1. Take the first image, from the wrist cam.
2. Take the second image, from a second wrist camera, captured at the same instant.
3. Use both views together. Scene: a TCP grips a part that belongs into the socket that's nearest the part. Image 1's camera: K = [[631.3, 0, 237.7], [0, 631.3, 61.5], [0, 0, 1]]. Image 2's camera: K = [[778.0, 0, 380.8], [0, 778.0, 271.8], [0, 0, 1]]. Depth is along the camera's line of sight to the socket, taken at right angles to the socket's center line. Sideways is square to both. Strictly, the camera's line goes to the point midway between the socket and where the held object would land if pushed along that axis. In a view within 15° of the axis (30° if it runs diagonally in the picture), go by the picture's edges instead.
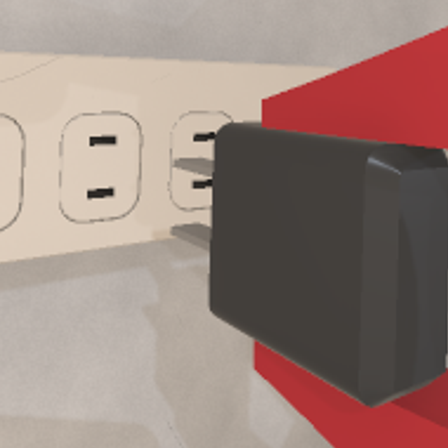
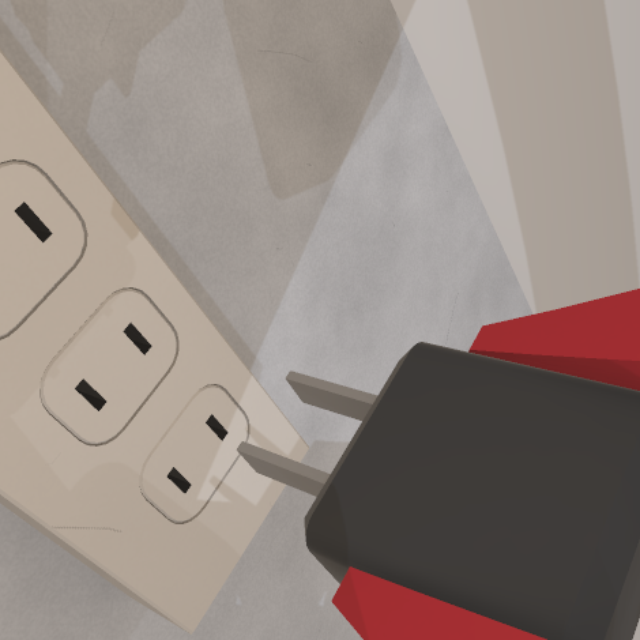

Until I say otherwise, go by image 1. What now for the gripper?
It's lined up and straight, so push it straight in.

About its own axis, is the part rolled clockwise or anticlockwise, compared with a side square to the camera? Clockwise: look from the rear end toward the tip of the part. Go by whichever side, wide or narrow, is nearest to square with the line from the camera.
anticlockwise

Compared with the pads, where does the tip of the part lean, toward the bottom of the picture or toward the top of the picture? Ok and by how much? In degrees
0°
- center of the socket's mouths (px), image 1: (102, 166)
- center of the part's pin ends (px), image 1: (184, 194)
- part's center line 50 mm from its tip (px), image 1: (386, 262)
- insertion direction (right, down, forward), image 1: [-0.59, 0.00, 0.81]
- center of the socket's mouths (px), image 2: (115, 366)
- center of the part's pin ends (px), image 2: (271, 420)
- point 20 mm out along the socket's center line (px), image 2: (189, 392)
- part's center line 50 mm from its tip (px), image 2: (597, 531)
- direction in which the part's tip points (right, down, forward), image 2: [-0.80, -0.14, 0.58]
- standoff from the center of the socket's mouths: 38 mm
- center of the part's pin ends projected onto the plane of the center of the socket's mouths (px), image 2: (115, 366)
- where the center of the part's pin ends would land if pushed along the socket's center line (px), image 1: (102, 166)

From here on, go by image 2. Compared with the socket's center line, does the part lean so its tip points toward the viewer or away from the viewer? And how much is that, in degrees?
0°
